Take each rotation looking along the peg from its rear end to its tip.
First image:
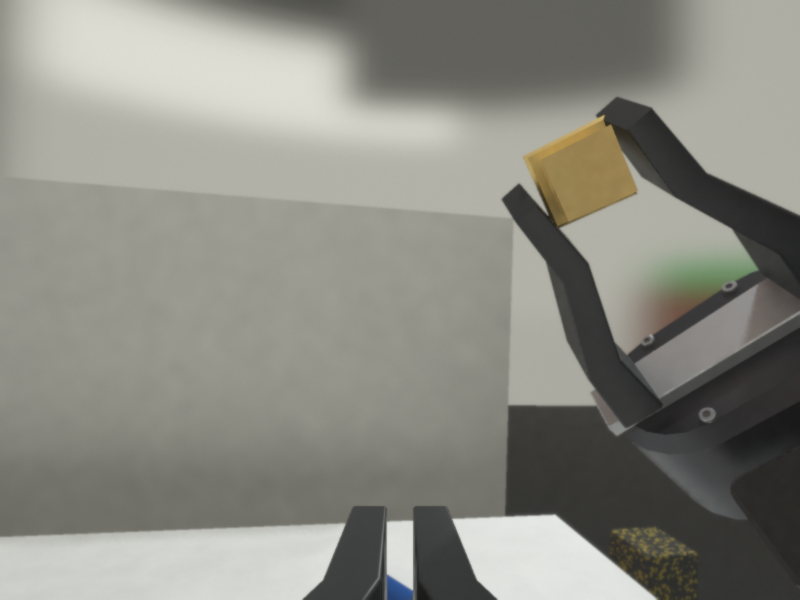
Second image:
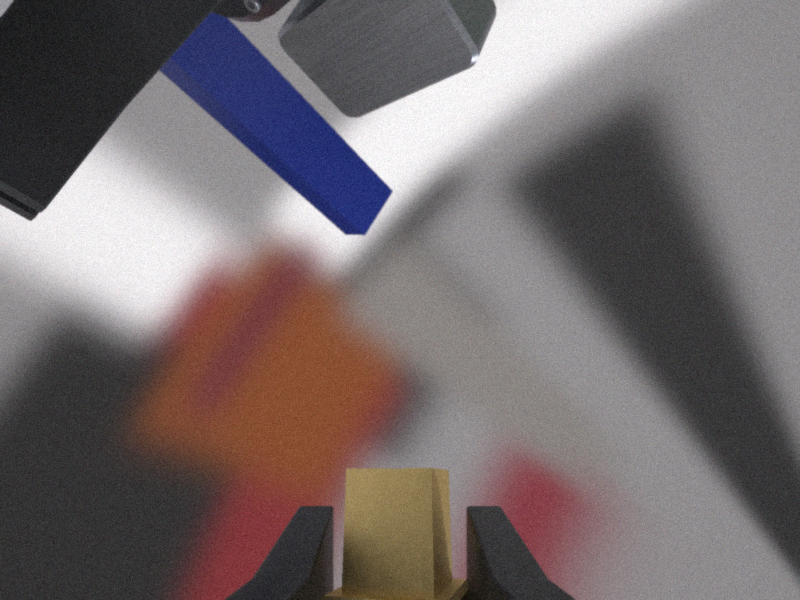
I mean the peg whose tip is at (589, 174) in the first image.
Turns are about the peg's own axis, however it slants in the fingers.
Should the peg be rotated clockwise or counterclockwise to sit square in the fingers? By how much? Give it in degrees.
clockwise, 16°
